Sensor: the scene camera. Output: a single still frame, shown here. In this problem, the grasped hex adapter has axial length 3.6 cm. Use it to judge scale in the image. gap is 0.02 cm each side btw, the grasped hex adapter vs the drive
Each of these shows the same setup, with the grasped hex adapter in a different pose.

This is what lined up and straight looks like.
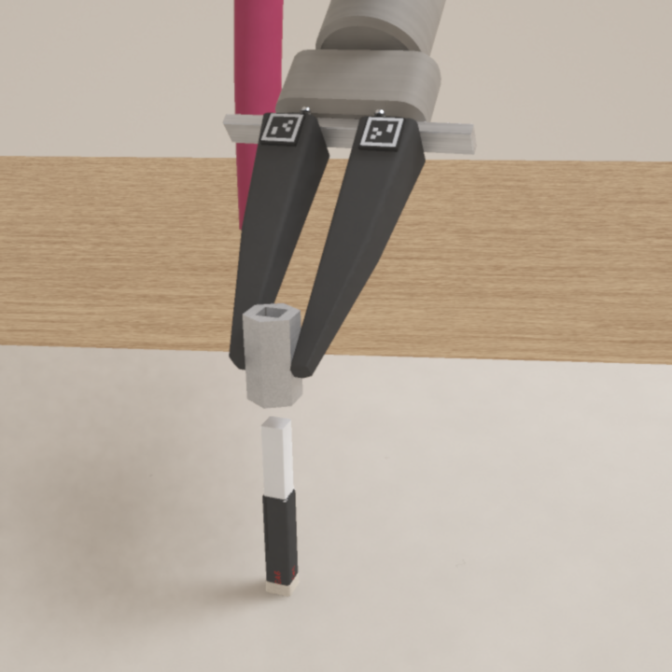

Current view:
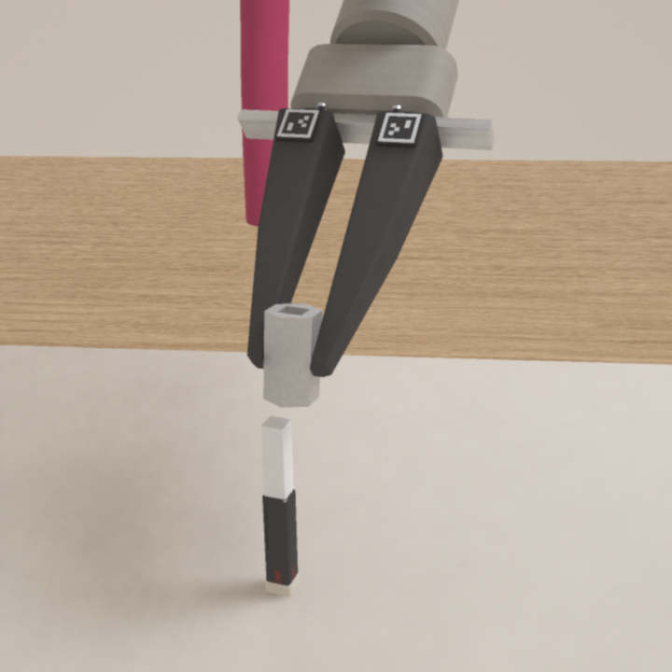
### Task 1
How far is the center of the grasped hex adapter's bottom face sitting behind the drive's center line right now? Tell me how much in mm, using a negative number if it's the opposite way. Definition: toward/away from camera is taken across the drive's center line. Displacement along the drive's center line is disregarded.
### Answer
-3

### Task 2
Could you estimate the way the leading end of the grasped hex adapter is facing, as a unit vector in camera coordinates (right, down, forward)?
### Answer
[-0.04, 0.95, 0.30]
